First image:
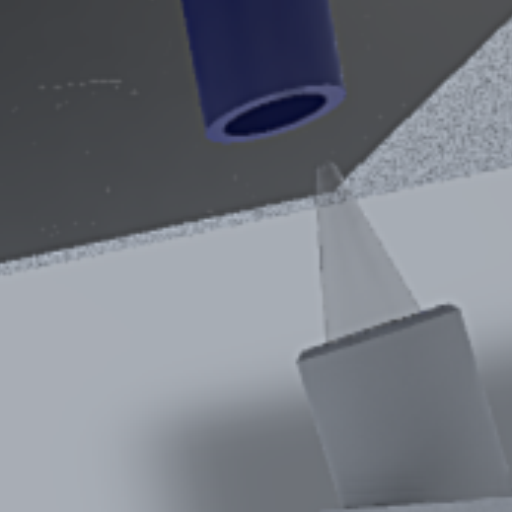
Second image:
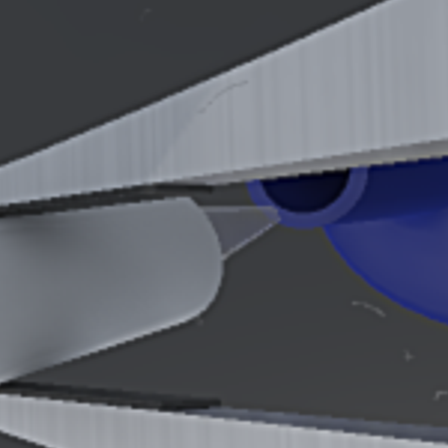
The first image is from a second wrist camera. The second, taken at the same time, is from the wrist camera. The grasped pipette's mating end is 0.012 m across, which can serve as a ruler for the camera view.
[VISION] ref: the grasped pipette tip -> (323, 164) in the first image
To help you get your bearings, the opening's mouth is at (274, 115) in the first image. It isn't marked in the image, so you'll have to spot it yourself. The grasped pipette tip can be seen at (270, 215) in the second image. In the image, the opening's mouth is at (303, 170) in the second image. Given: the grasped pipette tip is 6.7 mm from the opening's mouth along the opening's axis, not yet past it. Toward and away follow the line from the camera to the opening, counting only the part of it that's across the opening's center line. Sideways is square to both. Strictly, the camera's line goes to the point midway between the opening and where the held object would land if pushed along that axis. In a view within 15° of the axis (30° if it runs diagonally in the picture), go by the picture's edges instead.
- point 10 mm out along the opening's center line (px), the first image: (288, 194)
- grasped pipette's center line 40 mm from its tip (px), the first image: (414, 462)
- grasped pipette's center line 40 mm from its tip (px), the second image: (50, 283)
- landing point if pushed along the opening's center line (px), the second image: (305, 212)
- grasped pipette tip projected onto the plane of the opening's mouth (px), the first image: (313, 113)

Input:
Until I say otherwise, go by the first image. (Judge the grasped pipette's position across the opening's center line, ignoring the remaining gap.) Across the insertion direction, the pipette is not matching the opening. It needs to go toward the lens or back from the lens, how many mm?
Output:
Toward the lens, 4.0 mm.

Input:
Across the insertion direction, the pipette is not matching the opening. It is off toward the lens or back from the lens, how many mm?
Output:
Back from the lens, 4.0 mm.

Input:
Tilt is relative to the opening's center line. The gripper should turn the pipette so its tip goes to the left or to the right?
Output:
So the tip goes to the right.

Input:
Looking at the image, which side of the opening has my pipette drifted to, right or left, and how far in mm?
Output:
Right, 4.6 mm

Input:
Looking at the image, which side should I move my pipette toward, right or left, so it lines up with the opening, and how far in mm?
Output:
Left, 4.6 mm

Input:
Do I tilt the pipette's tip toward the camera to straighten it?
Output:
No.
